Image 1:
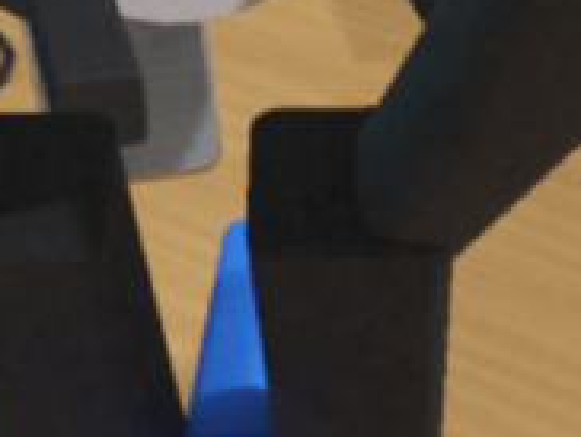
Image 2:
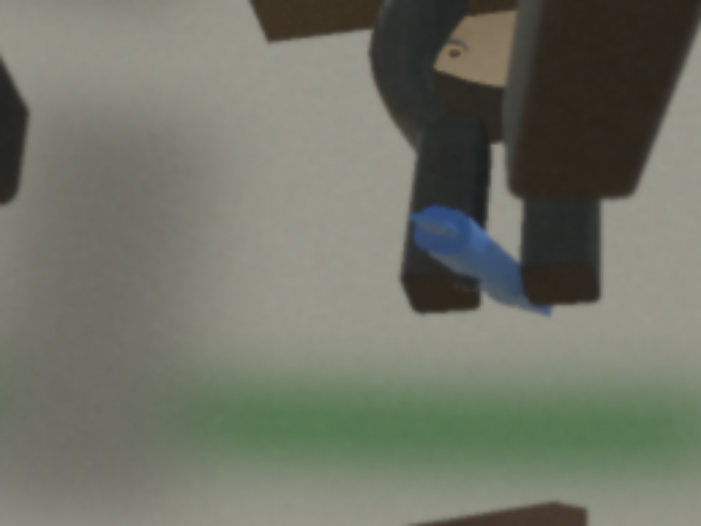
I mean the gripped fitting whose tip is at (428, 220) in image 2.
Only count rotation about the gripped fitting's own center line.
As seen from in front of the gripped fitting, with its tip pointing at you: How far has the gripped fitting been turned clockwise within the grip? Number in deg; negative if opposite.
18

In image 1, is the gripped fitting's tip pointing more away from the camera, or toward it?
Away

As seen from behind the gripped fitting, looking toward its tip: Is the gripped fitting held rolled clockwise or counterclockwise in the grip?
Counterclockwise
